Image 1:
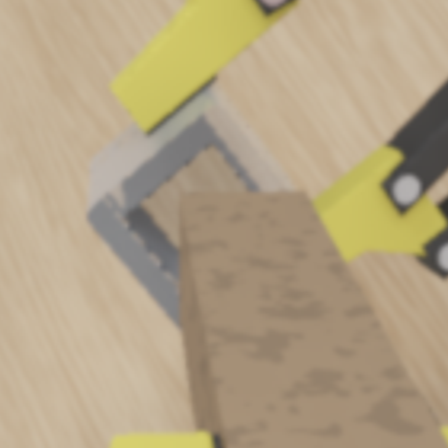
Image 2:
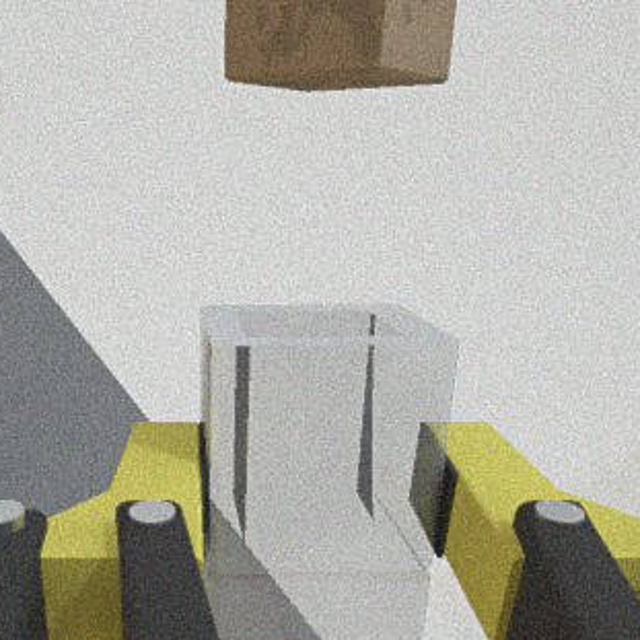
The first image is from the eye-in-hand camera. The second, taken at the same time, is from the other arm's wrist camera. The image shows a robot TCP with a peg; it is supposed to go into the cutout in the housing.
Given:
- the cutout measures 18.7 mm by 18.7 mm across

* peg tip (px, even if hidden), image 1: (240, 253)
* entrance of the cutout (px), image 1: (203, 226)
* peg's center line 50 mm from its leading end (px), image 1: (280, 380)
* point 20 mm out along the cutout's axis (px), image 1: (211, 261)
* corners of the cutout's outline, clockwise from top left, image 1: (123, 219), (212, 144), (282, 233), (193, 303)
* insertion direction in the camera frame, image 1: [-0.03, -0.48, 0.88]
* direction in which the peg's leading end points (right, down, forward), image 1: [-0.03, -0.48, 0.88]
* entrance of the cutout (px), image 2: (316, 322)
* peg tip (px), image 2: (338, 83)
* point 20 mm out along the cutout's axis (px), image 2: (326, 151)
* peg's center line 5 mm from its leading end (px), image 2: (341, 31)
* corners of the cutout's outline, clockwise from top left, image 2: (236, 310), (371, 309), (409, 335), (250, 337)
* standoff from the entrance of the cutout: 2.68 cm
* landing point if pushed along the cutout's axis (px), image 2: (323, 329)
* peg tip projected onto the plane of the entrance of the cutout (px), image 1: (225, 207)

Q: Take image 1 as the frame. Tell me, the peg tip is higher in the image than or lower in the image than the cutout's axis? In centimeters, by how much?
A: higher, 0.30 cm

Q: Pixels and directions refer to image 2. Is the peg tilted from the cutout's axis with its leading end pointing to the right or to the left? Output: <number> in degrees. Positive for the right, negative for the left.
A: 0
